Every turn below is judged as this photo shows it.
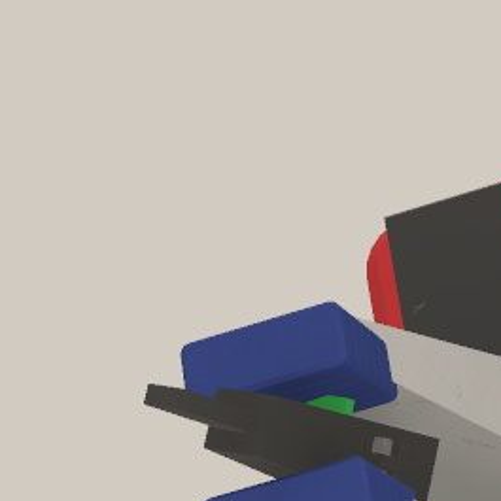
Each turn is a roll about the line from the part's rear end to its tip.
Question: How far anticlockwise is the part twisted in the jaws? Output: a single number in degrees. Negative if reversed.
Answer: -25.0
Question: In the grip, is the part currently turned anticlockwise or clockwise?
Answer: Clockwise
